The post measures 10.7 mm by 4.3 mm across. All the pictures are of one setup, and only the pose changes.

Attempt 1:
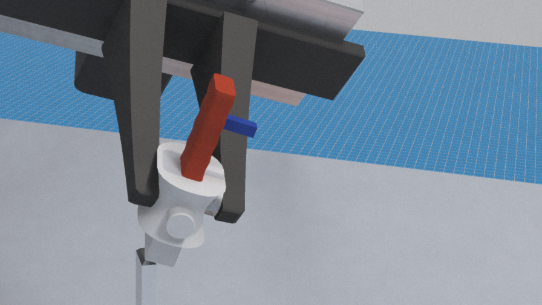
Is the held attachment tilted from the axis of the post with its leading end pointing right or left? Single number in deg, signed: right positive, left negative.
-18
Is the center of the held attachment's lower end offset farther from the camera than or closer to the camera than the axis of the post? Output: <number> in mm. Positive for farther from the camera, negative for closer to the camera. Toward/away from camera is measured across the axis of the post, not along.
-2.3
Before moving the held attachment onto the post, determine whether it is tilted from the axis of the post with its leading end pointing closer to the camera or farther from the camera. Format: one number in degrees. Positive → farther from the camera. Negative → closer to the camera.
8
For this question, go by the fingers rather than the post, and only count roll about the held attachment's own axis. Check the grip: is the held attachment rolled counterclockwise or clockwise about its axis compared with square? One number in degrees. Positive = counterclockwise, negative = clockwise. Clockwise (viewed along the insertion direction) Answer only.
-9
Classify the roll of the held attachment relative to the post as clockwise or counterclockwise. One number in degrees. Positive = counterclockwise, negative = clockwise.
-9
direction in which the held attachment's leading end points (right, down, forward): [-0.36, 0.84, 0.40]

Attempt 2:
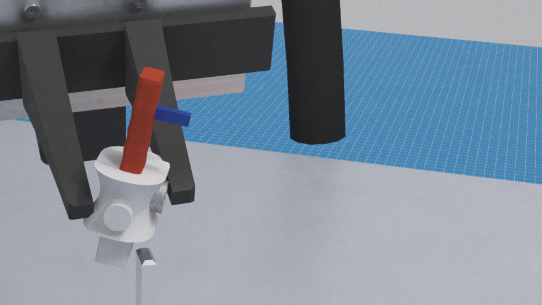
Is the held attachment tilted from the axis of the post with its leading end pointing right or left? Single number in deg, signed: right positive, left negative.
-11
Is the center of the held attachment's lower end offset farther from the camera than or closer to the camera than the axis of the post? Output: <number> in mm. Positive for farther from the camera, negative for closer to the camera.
-2.2
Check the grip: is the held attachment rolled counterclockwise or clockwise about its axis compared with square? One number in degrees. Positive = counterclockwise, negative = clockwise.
-20
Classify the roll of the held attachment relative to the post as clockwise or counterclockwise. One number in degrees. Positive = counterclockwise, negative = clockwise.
-17
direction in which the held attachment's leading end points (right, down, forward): [-0.24, 0.92, 0.31]

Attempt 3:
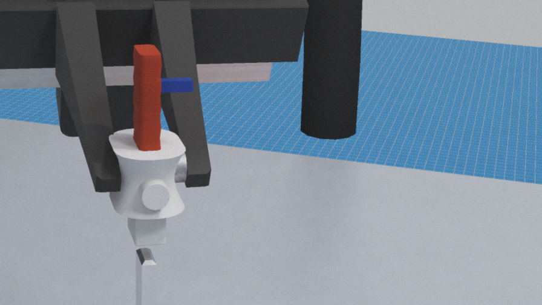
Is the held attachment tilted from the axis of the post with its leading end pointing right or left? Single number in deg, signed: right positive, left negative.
0
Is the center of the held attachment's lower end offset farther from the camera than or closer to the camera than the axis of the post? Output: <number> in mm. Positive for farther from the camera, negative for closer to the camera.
0.1
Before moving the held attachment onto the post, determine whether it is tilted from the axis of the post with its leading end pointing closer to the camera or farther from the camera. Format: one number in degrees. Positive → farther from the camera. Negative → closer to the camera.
0
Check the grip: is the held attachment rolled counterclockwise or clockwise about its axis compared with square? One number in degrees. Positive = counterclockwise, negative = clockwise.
0
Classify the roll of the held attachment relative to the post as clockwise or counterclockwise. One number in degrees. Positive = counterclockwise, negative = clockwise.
0
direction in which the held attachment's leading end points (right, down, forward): [-0.04, 0.94, 0.33]

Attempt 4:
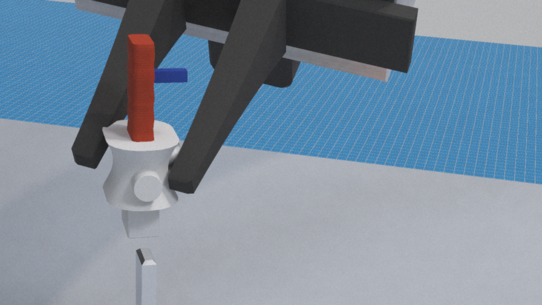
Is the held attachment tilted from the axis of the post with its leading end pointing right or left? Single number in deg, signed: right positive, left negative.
0
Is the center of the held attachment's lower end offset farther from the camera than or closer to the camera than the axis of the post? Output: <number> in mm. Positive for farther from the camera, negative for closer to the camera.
-2.5
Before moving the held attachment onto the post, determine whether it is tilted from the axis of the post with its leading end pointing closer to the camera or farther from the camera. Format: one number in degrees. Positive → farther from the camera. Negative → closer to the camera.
0
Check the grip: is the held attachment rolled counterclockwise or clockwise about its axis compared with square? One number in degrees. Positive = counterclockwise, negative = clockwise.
30
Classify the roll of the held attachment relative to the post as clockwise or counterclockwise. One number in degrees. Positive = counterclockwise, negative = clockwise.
-1
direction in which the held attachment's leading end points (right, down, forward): [-0.04, 0.94, 0.33]

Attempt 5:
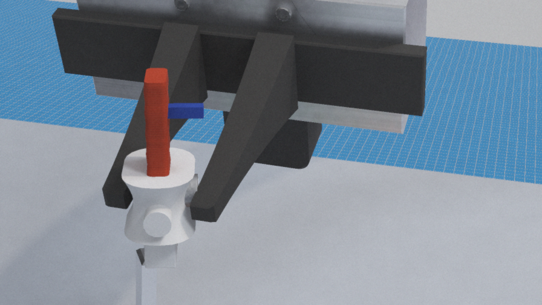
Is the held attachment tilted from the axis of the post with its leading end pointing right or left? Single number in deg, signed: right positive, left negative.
2
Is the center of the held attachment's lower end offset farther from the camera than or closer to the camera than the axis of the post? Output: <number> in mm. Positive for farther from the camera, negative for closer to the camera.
-2.9
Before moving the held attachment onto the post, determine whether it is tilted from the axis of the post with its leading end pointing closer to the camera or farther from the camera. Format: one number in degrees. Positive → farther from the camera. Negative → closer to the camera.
4
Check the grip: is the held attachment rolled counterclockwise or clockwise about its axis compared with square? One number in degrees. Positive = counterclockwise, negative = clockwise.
19
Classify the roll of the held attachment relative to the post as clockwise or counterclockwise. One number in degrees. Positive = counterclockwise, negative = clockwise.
-13
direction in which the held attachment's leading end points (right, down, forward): [-0.01, 0.92, 0.40]

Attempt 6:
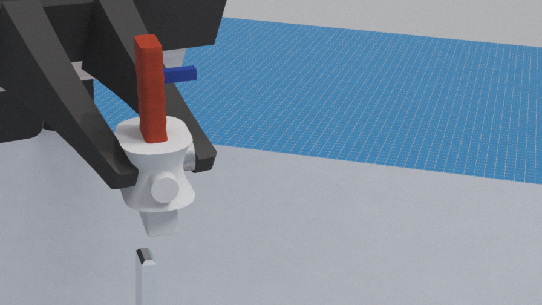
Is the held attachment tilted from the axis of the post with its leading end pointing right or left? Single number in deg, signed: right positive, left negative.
4
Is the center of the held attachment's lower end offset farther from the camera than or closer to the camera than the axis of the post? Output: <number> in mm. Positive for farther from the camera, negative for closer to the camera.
-0.4
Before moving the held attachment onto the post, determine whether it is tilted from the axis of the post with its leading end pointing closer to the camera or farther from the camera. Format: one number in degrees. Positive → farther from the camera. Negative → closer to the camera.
4
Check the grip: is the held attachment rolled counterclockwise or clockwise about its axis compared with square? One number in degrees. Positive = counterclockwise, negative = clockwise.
-21
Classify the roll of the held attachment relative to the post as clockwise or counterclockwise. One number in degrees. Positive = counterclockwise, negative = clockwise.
0
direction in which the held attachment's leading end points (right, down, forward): [0.01, 0.92, 0.40]

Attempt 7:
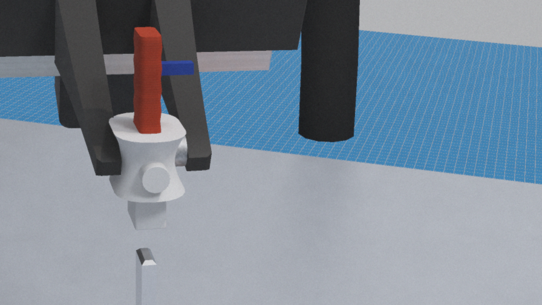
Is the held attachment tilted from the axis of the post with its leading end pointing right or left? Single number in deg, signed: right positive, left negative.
0
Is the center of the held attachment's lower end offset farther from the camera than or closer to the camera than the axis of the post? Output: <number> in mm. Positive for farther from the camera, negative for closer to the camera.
0.0
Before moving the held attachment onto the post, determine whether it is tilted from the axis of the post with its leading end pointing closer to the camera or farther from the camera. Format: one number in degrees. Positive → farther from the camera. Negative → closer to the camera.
0
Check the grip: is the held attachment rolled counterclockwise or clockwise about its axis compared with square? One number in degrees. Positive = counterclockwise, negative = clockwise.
0
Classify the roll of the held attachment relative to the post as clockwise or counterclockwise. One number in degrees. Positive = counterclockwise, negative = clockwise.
0
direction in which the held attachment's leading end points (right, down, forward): [-0.04, 0.94, 0.33]

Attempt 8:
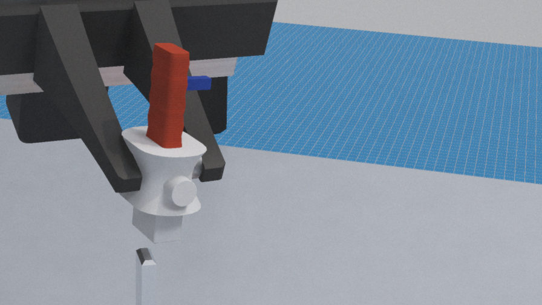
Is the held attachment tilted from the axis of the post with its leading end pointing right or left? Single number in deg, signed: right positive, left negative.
-4
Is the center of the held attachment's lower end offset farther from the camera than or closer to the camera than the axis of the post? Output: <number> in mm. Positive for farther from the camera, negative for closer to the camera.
1.7
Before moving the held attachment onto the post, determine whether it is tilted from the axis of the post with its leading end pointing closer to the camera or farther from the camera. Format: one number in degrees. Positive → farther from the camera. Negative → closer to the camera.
-1
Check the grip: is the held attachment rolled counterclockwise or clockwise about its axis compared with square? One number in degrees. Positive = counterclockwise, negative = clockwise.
5
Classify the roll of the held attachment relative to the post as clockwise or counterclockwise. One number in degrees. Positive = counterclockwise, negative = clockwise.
15
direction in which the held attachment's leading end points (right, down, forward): [-0.11, 0.95, 0.30]
